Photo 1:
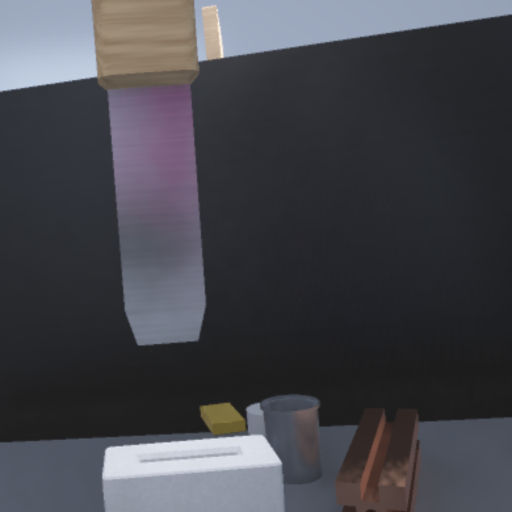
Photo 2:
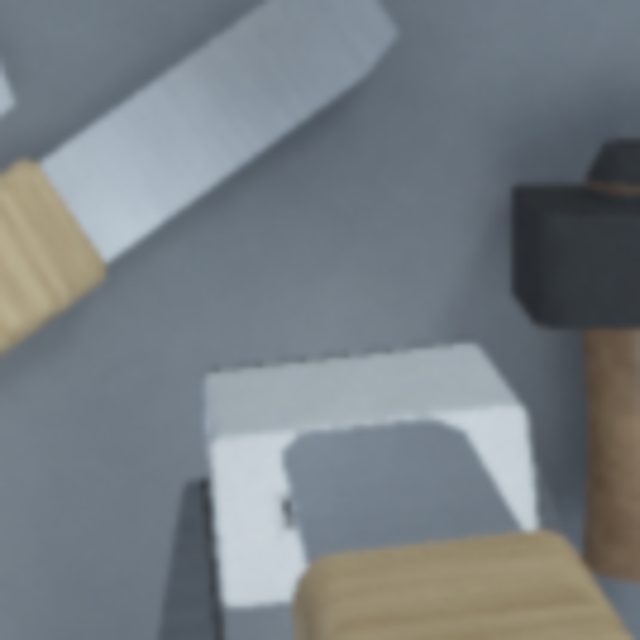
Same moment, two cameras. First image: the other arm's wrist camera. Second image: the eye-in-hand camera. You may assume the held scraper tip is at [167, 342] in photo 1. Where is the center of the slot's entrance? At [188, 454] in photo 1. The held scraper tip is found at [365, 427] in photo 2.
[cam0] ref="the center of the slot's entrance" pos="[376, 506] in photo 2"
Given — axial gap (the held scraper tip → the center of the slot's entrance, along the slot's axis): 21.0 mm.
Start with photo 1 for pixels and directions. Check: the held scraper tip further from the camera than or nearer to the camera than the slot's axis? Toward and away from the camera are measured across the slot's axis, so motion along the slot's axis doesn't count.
further
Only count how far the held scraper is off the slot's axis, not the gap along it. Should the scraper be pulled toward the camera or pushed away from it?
pulled
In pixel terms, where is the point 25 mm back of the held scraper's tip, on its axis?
[159, 231]
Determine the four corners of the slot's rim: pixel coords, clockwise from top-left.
[139, 455], [235, 447], [238, 453], [139, 461]
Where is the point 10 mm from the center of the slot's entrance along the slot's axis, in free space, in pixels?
[184, 406]
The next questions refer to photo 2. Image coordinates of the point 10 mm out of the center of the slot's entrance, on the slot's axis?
[385, 531]
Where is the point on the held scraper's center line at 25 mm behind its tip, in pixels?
[392, 492]
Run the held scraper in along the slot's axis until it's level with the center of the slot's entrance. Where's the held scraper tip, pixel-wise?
[347, 382]
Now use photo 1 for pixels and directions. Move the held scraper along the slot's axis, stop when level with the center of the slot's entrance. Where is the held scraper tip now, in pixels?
[174, 434]
